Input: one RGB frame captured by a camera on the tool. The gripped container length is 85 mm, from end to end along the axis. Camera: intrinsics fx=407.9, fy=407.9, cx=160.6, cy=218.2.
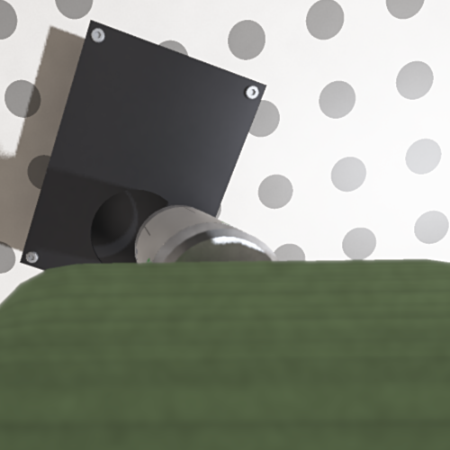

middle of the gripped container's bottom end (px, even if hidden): (177,247)
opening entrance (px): (136,235)
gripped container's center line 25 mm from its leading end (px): (188,259)
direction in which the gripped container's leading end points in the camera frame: [-0.13, -0.12, 0.98]

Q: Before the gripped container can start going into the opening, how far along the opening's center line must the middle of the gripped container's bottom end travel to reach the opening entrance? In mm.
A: Unclear when looking along the axis: roughly 16 to 37 mm. A side view would settle it.
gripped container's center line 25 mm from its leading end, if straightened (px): (178,265)
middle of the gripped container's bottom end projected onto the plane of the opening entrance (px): (176,234)
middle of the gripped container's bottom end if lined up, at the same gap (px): (132,248)

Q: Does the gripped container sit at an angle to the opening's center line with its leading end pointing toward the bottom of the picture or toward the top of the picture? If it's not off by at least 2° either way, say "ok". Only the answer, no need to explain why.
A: down

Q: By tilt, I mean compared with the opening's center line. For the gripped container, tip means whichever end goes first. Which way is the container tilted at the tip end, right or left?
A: Left

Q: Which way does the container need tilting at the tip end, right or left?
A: Right

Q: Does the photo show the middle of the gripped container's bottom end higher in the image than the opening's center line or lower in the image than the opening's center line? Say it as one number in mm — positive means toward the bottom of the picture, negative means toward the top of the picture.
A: -1
